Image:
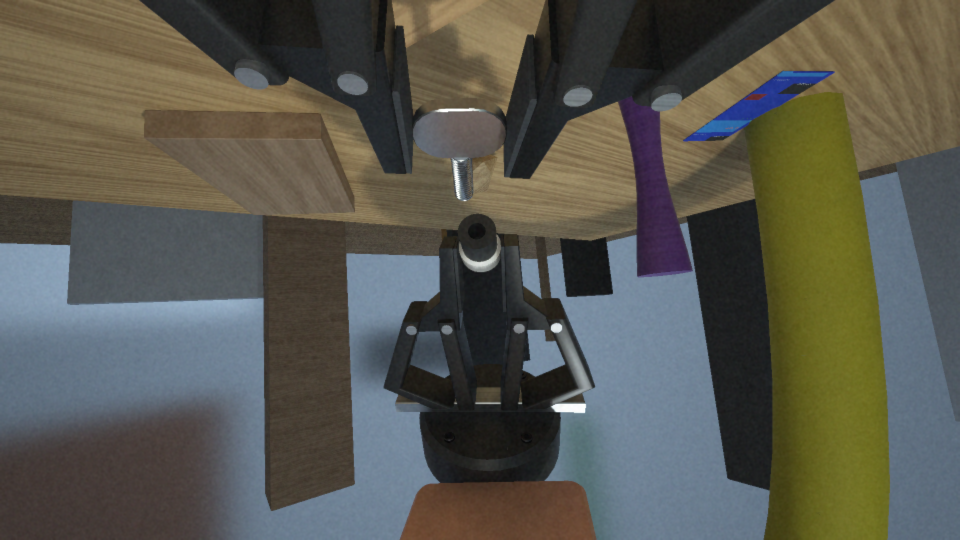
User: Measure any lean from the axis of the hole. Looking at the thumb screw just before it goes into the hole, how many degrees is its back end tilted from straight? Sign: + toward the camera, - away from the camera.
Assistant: -5°

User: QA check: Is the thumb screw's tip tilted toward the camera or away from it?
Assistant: The tip is tilted 5° toward the camera.

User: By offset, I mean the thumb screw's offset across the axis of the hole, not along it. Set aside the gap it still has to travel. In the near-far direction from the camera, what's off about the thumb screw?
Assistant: It's too far from the camera.

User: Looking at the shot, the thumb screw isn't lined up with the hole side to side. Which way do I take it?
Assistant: Right

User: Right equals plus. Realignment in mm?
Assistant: 1.6 mm

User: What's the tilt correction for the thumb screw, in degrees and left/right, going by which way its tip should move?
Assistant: 5° right

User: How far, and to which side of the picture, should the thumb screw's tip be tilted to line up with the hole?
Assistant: 5° to the right

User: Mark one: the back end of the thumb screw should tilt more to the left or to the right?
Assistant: left
